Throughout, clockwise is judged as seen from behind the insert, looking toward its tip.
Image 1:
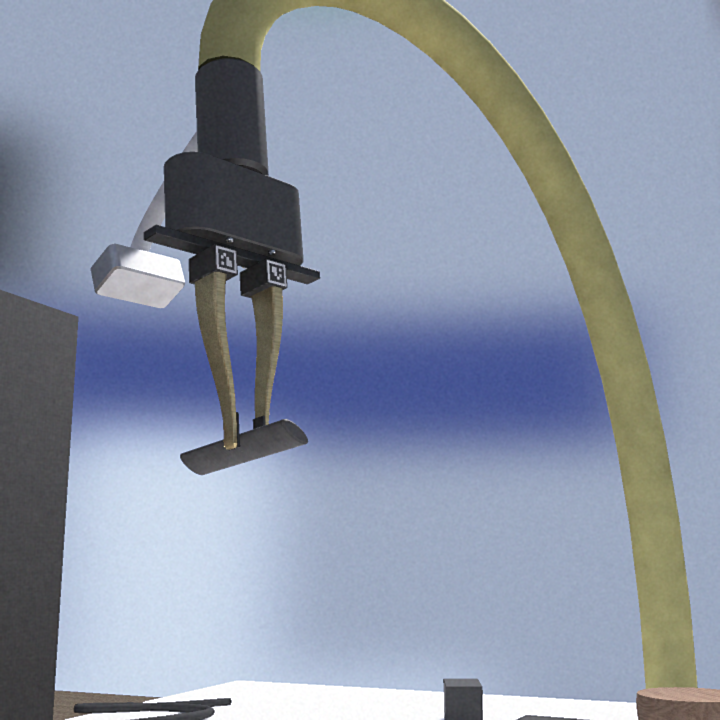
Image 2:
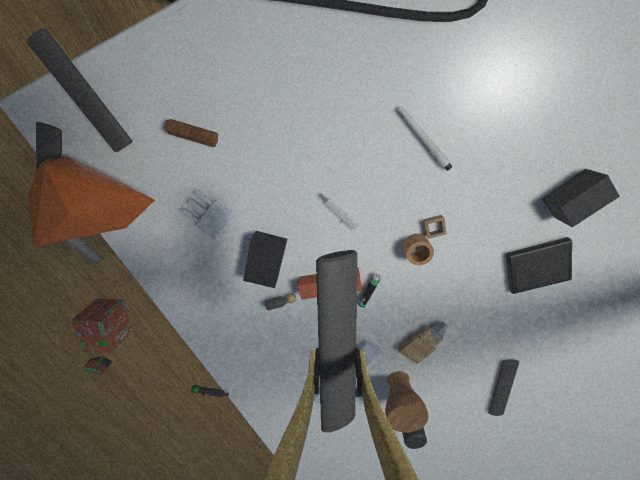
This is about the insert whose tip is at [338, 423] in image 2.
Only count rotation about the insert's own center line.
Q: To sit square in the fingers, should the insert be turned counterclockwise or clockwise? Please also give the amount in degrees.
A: Clockwise, 30.8°
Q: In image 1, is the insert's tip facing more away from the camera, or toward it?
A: Toward
